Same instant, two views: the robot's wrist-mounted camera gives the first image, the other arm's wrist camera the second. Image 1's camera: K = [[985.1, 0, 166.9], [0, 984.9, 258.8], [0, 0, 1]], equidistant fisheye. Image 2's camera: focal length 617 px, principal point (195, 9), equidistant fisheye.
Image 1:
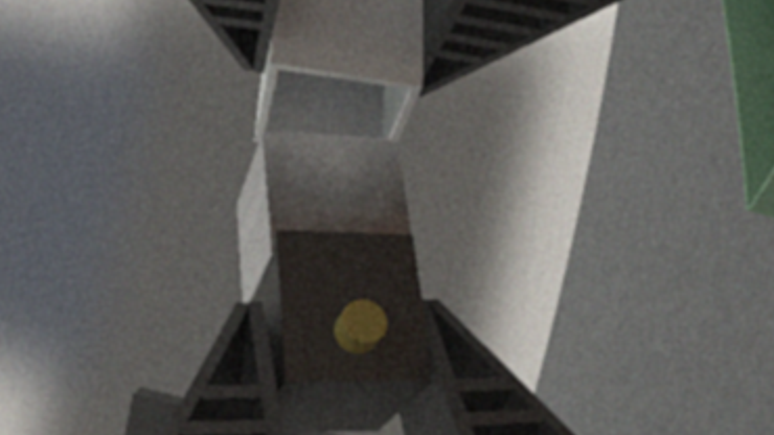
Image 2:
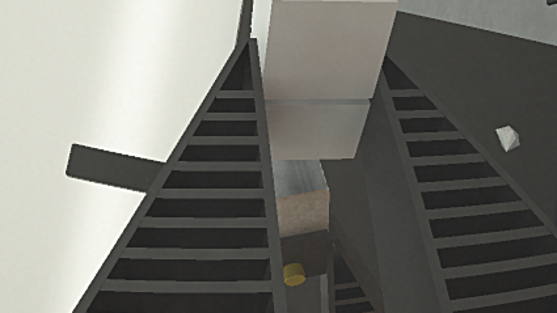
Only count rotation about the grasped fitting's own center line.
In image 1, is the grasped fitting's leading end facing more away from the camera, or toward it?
Away
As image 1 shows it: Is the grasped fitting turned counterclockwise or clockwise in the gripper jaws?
Clockwise
